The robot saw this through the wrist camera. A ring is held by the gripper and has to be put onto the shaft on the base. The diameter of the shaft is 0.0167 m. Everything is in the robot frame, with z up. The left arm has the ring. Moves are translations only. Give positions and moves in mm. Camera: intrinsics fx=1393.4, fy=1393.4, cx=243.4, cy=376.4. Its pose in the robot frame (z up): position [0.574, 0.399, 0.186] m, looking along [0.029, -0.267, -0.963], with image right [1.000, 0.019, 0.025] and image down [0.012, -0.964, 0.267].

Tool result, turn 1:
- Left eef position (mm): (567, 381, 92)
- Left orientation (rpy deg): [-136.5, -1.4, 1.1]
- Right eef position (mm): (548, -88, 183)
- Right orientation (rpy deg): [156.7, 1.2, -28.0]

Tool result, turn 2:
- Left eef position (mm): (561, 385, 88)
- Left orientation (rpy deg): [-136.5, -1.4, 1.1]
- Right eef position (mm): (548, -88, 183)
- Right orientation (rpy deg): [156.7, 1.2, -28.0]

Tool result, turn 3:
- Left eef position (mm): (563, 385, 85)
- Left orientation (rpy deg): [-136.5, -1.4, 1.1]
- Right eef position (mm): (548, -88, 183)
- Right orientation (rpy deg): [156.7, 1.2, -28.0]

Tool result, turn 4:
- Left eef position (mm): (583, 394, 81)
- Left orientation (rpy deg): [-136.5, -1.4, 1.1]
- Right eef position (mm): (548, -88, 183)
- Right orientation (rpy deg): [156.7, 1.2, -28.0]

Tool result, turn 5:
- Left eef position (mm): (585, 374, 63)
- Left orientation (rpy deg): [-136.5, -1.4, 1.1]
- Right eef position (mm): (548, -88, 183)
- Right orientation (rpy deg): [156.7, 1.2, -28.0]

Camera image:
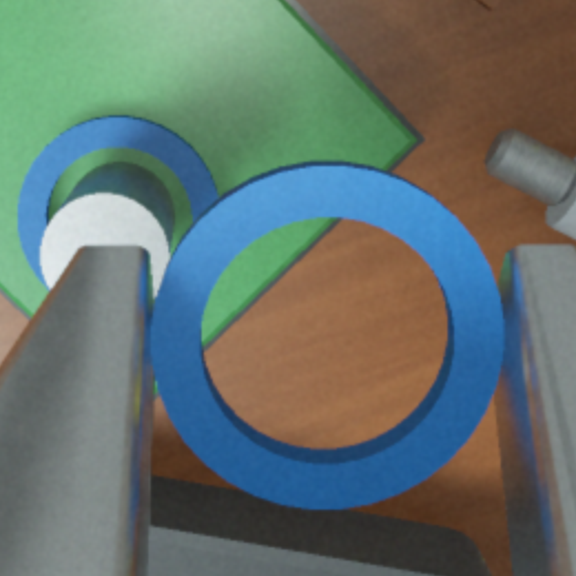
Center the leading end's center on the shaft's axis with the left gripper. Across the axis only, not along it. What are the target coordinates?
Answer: (561, 370, 63)
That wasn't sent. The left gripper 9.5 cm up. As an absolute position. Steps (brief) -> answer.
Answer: Now at (585, 374, 63)
Move by (0, 0, 95)
x: 585 + 0 = 585
y: 374 + 0 = 374
z: 63 + 95 = 158
Final answer: (585, 374, 158)
